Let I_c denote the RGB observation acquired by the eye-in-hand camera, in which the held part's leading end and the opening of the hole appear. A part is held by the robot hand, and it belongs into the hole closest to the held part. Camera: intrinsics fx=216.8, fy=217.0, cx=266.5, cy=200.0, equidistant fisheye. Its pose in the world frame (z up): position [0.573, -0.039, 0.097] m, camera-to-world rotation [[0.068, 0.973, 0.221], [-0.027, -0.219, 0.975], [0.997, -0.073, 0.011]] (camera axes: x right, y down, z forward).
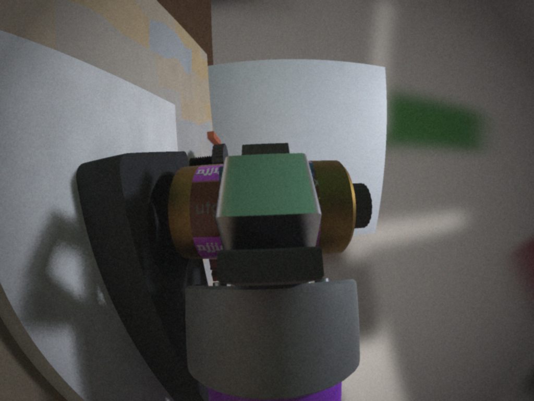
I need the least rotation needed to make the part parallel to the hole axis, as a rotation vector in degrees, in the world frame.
[-1, -2, 0]

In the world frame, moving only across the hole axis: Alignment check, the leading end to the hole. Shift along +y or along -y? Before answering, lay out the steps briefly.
Move down in the image ≈ 6.7 mm, along [0.96, -0.28, 0.00]
Move farther from the camera ≈ -0.3 mm, along [0.28, 0.96, 0.00]
y: 6.7 × -0.28 + -0.3 × 0.96 = -2.2 mm
So: -y

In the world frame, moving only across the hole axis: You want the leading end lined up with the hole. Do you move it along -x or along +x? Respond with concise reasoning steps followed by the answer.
Move down in the image ≈ 6.7 mm, along [0.96, -0.28, 0.00]
Move farther from the camera ≈ -0.3 mm, along [0.28, 0.96, 0.00]
x: 6.7 × 0.96 + -0.3 × 0.28 = 6.3 mm
So: +x

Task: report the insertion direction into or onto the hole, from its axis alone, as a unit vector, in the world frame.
[0.00, 0.00, -1.00]

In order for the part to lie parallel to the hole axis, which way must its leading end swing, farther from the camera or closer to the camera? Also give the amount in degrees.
closer, 1°

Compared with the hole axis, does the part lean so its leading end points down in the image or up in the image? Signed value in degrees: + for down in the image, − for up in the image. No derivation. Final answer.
-2

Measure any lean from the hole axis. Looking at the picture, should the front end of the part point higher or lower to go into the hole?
lower

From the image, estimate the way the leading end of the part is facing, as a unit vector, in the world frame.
[-0.03, 0.02, -1.00]

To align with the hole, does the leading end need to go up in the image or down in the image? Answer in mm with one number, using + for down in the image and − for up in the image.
6.7

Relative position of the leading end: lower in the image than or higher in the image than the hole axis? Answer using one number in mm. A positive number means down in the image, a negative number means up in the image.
-6.7
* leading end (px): (184, 212)
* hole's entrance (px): (173, 227)
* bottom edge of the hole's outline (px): (179, 278)
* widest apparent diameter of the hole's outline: 105 px
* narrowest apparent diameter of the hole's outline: 44 px
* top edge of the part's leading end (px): (184, 172)
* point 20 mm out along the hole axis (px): (212, 225)
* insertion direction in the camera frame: [-1.00, 0.07, -0.01]
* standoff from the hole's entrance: 5.9 mm
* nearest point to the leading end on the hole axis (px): (184, 226)
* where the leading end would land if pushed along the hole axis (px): (173, 213)
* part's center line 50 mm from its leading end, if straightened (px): (289, 205)
